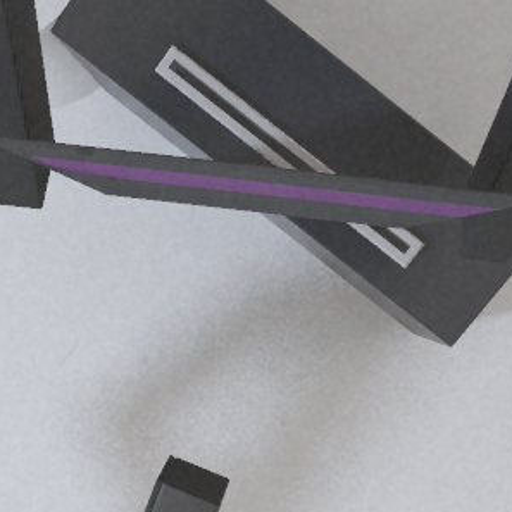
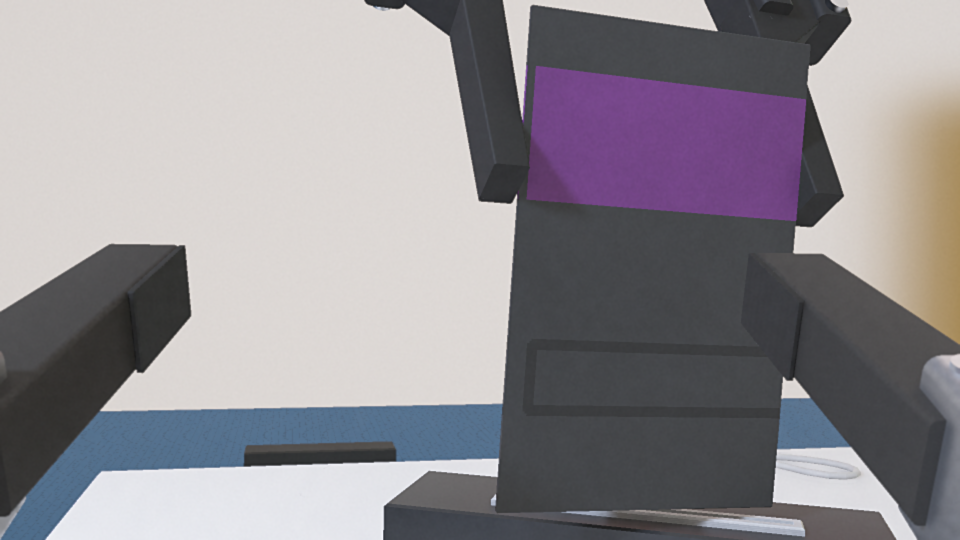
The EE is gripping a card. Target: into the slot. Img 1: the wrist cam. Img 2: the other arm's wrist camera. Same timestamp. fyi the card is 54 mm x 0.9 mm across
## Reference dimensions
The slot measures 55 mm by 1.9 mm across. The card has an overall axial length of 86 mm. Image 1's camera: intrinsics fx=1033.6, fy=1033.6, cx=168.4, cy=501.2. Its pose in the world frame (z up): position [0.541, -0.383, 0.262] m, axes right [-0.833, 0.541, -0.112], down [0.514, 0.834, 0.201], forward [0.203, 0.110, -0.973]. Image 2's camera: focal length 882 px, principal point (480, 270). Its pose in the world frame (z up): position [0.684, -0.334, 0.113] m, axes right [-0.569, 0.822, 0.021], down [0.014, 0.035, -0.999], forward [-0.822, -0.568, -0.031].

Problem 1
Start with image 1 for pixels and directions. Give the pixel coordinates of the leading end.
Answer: (252, 209)

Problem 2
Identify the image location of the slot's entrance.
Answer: (290, 157)

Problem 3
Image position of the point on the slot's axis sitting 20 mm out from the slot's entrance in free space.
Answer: (290, 142)

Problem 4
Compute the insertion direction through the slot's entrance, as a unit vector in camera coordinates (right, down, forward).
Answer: [0.11, -0.20, 0.97]

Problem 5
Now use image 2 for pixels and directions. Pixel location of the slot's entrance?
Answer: (642, 508)

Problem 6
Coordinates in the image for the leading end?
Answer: (639, 509)

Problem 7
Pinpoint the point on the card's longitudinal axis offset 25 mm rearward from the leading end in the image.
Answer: (650, 371)

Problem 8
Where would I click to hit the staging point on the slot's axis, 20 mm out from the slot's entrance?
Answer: (644, 404)

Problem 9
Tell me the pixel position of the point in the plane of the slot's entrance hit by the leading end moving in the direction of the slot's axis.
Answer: (639, 526)

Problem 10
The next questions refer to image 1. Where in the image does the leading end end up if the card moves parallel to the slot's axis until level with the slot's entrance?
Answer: (253, 210)

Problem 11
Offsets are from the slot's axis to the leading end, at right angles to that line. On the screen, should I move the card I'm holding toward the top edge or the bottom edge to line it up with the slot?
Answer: top

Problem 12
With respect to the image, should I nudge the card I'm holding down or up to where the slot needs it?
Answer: up

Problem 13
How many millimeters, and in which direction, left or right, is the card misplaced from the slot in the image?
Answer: 6.6 mm, left

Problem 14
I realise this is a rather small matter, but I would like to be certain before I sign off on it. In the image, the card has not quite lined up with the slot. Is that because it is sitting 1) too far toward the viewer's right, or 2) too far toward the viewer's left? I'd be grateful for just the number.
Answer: 2

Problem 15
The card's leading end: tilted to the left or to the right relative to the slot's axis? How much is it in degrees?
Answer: Left, 2°

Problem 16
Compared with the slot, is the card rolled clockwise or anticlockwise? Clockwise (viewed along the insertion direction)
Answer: Anticlockwise

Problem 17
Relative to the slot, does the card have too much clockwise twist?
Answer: No.

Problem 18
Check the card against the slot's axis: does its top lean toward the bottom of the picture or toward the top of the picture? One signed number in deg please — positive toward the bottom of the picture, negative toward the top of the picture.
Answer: 2

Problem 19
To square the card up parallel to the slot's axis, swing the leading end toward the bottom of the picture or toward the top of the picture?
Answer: Down
